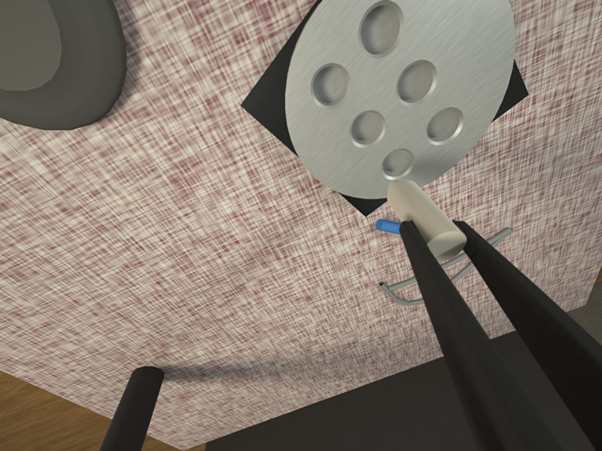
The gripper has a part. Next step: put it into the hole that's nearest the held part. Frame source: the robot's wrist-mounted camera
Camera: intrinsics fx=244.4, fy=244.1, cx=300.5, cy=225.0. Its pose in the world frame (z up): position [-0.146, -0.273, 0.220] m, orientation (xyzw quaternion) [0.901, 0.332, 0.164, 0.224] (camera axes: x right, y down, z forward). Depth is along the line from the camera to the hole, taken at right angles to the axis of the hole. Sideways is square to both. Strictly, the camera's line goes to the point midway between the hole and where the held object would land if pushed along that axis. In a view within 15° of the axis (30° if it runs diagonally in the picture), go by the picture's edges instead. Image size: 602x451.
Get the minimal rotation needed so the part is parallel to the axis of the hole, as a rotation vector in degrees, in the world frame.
[2, -1, 0]

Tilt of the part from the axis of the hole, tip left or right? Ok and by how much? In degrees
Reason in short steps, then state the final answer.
Tip at (395, 185)
50 mm back along its center line: (429, 227)
If it were straight, that would be at (425, 228)
The difference has a component of 3.1 px right
At about 1.91 px/mm, that's 3.1 / 1.91 = 1.6 mm
Its back end leans asin(1.6 / 50) = 2° that way, so its tip points left
Answer: left, 2°

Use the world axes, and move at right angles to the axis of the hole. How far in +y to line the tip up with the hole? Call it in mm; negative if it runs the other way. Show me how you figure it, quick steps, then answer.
Move right ≈ 10.2 mm, along [0.06, 0.99, 0.16]
Move away from the camera ≈ 10.1 mm, along [1.00, -0.06, -0.01]
y: 10.2 × 0.99 + 10.1 × -0.06 = 9.5 mm
Answer: 9.5

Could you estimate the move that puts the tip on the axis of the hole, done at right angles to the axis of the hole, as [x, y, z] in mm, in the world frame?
[10.6, 9.4, 1.5]

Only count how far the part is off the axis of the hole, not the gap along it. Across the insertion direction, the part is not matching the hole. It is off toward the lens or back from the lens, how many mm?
Toward the lens, 10.1 mm.

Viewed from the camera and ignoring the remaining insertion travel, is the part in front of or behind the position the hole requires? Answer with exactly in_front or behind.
in_front
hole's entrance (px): (397, 164)
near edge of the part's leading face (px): (392, 181)
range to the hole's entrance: 22.9 cm
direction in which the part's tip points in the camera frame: [-0.07, -0.61, 0.79]
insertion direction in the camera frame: [-0.04, -0.62, 0.79]
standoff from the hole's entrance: 36.2 mm
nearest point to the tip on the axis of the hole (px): (414, 185)
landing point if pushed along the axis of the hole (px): (381, 164)
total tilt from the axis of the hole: 2°
